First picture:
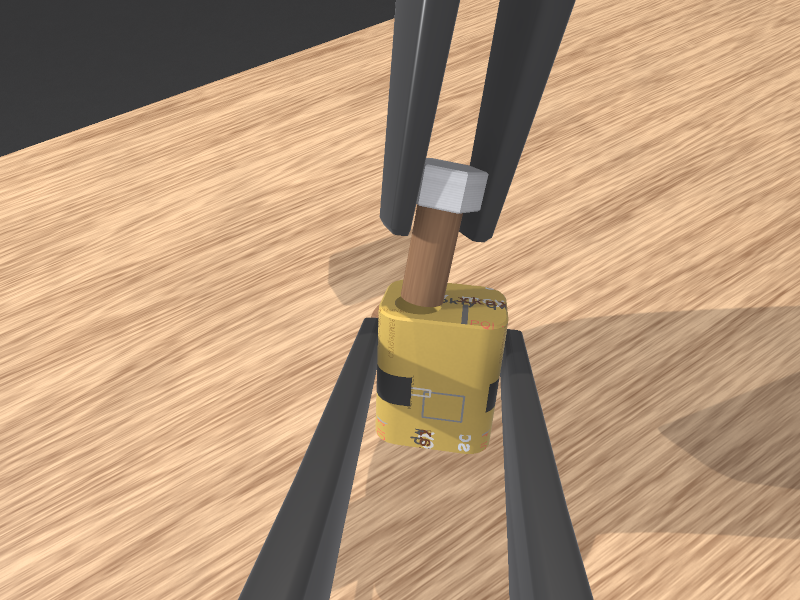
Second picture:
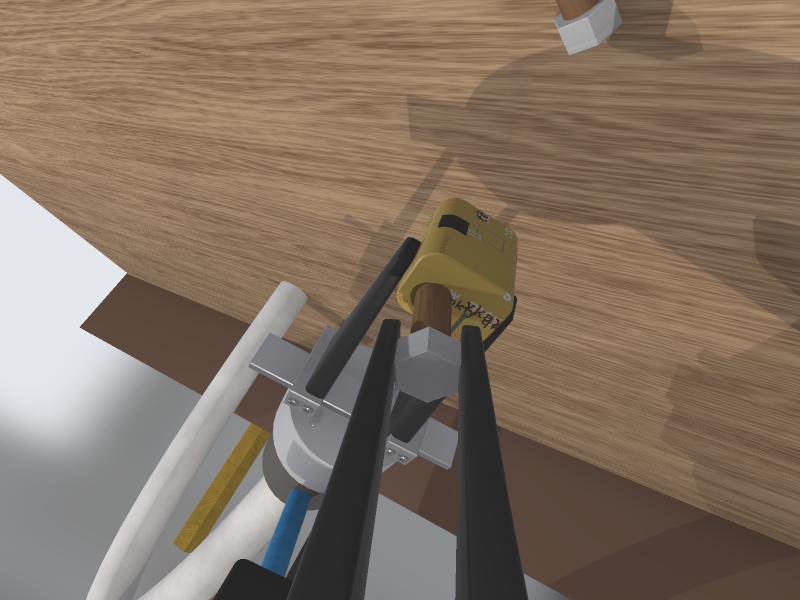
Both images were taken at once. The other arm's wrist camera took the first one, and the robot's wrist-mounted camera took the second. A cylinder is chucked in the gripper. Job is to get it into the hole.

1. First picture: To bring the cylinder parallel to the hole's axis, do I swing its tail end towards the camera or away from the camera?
Towards
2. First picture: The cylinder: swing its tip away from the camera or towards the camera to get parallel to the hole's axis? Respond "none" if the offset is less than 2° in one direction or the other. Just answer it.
Away
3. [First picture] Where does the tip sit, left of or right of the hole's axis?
Right
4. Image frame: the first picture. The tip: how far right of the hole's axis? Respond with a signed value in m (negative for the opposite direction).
0.001
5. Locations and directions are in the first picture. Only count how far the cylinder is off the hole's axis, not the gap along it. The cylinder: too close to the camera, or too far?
Too far
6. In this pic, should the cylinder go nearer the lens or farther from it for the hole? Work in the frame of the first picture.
Nearer
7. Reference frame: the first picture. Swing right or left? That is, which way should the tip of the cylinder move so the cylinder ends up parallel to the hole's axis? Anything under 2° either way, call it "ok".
Right
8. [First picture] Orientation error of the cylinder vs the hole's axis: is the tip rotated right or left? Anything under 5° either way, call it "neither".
Left
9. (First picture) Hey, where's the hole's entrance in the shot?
(418, 303)
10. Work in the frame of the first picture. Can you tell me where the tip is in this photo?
(421, 298)
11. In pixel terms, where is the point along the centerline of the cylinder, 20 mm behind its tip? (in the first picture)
(435, 233)
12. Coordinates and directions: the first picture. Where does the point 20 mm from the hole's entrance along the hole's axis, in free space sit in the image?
(422, 238)
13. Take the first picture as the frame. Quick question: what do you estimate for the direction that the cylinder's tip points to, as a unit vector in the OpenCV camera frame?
[-0.18, 0.91, 0.37]
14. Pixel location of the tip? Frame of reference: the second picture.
(433, 297)
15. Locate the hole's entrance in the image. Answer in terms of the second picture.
(429, 298)
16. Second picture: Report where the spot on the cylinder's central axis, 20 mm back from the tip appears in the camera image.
(430, 334)
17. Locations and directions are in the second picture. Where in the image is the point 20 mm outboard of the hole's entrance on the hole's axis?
(417, 334)
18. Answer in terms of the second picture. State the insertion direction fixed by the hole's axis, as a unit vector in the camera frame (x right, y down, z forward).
[0.21, -0.58, 0.79]
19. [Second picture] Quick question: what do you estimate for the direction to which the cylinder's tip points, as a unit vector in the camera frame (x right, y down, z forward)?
[0.08, -0.59, 0.80]
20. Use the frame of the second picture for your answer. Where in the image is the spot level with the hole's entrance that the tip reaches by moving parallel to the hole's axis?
(433, 296)
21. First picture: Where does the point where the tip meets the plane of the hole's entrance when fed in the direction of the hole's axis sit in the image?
(421, 301)
